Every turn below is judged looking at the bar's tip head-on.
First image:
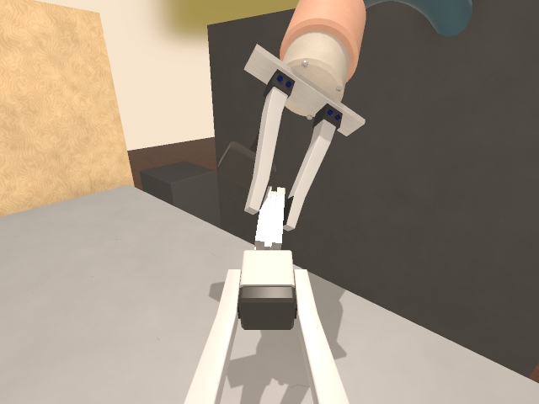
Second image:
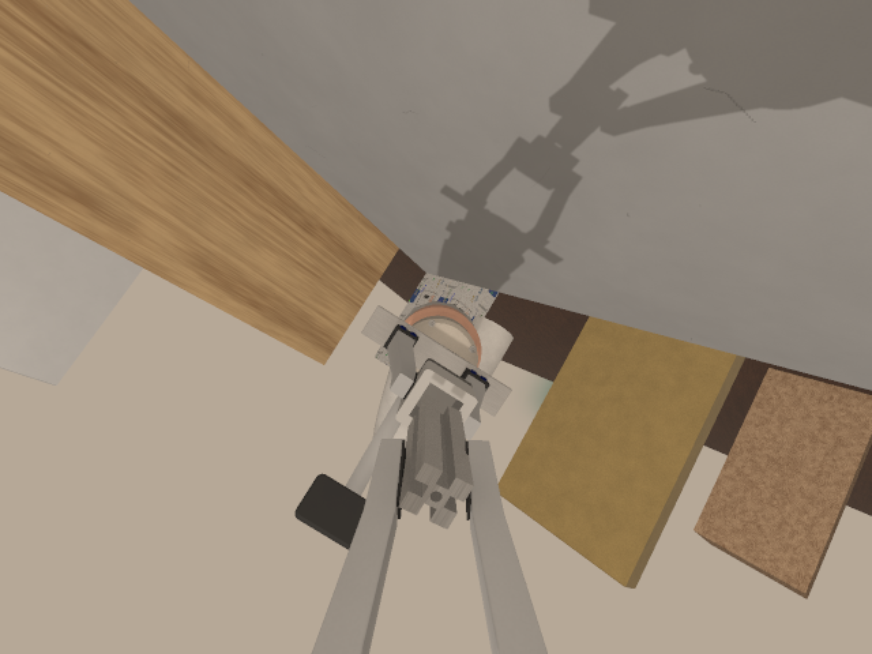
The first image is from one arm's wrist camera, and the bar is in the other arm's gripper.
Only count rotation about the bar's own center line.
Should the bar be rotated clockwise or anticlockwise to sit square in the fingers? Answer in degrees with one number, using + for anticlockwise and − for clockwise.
-27
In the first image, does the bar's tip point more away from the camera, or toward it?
toward
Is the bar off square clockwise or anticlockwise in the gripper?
anticlockwise
